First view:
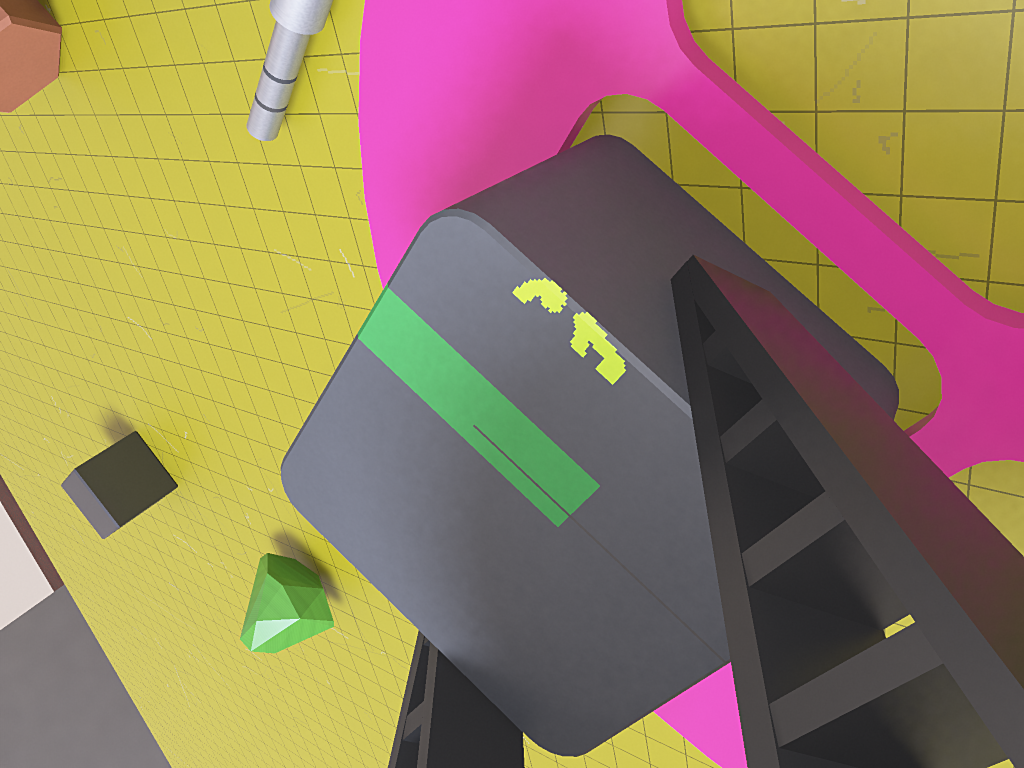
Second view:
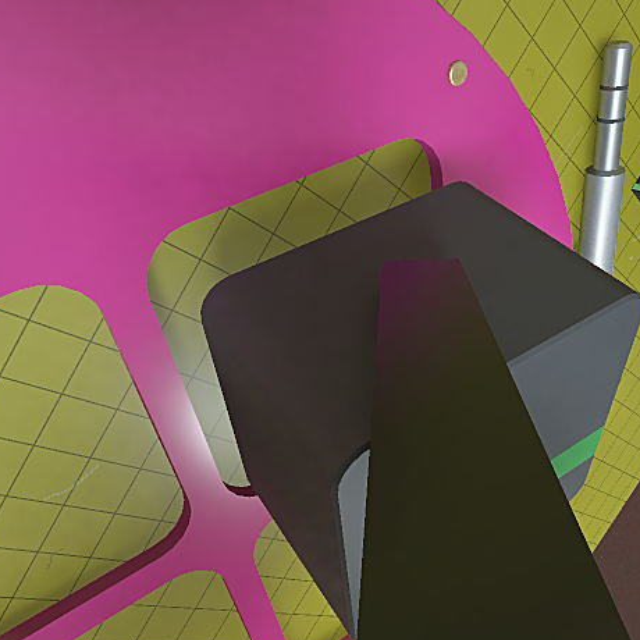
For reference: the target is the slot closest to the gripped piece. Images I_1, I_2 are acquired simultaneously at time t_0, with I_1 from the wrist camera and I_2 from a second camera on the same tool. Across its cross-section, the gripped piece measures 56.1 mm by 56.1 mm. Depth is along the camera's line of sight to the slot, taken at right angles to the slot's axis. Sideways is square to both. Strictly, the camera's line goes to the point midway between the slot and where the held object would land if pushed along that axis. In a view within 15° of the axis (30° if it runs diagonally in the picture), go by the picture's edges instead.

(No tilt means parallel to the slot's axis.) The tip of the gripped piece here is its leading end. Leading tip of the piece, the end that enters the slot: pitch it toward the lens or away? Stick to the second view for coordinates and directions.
Away

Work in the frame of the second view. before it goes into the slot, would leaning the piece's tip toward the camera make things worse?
yes

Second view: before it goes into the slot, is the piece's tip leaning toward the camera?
yes

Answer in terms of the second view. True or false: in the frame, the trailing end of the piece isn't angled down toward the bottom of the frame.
False
